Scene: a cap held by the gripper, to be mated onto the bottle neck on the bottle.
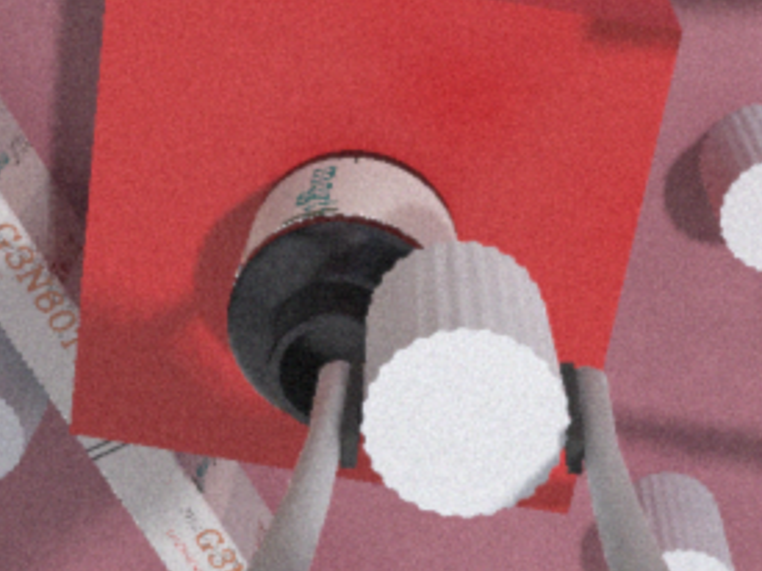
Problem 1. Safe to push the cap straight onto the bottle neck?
Not yet. Tilt the cap's back end 5° away from the viewer, pivoting on its leading end. Shift the cap 16.1 mm to the left and 11.2 mm away from the viewer. Then guide it straight on.
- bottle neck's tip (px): (332, 375)
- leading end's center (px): (456, 324)
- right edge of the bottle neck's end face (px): (398, 382)
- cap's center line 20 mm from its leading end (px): (461, 386)
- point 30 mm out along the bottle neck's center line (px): (311, 492)
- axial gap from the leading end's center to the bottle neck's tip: 2.9 mm
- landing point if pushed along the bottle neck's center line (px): (456, 315)
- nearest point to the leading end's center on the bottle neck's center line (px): (330, 385)
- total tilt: 5°
